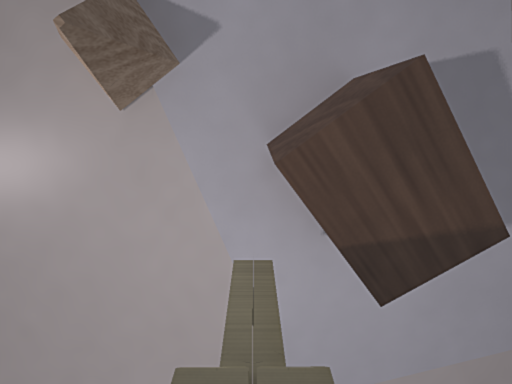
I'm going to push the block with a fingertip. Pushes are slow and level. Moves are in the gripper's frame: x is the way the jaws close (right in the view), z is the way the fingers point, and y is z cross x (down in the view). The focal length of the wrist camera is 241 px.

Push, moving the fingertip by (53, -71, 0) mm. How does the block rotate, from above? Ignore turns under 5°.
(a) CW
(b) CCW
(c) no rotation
a

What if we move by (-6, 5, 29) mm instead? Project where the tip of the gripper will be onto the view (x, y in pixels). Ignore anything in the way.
(243, 253)

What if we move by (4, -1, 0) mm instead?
(260, 273)

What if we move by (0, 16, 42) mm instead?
(253, 257)

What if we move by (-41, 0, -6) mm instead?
(171, 283)
